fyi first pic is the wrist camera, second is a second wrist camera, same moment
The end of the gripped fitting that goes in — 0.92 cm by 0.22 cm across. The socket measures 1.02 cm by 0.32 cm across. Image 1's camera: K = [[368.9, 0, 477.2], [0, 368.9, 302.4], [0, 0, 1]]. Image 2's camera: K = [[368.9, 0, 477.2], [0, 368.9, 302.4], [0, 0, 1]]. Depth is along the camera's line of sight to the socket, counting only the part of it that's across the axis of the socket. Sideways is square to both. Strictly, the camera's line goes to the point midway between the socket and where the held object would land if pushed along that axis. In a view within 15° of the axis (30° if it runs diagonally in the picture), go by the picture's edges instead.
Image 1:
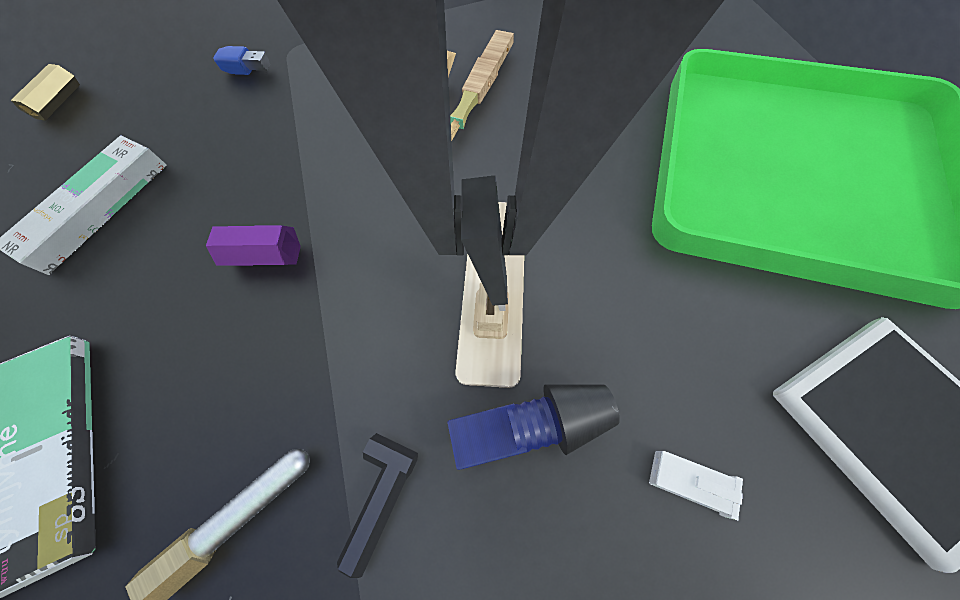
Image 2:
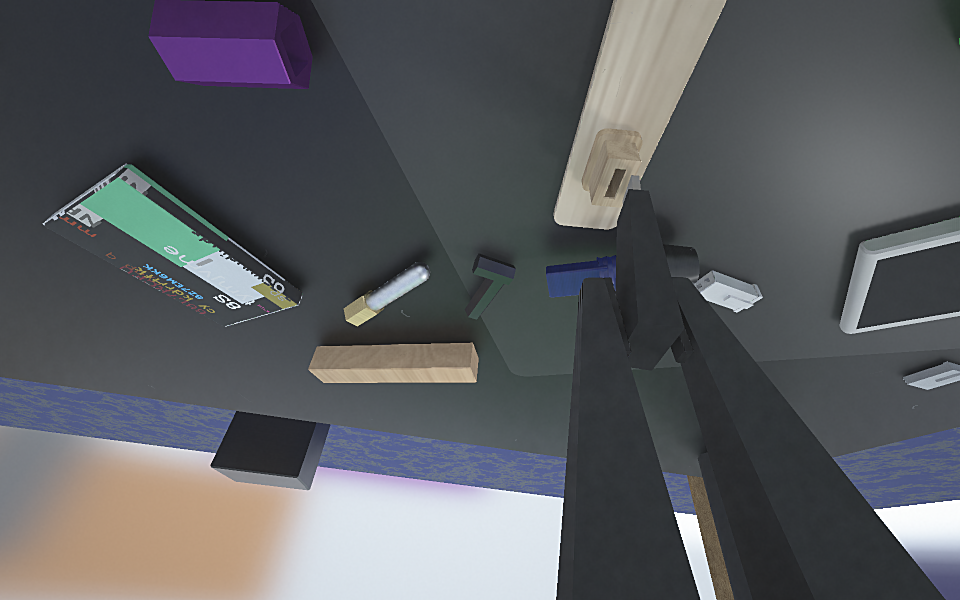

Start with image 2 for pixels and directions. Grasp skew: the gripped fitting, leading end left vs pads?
no
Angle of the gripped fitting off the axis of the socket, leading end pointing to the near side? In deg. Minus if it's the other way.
-3.0
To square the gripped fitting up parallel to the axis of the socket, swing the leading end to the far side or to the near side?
near side
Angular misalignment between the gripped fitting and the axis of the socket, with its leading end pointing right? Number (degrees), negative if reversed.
5.4
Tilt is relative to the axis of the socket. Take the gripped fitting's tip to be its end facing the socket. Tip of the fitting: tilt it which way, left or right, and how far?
5.4° to the left
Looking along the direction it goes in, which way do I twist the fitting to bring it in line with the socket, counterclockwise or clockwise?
Twist it 4.8° clockwise.
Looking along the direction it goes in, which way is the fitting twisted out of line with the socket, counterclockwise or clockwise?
It's twisted 4.8° counterclockwise out of line.
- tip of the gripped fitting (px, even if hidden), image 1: [502, 300]
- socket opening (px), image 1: [490, 302]
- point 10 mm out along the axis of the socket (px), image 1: [490, 291]
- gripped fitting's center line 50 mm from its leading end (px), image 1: [482, 223]
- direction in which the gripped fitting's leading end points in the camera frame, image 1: [0.16, 0.39, 0.90]
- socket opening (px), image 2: [615, 184]
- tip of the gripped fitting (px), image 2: [630, 187]
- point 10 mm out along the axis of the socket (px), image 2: [619, 205]
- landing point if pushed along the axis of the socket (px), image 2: [629, 184]
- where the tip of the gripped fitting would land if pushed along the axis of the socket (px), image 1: [502, 302]
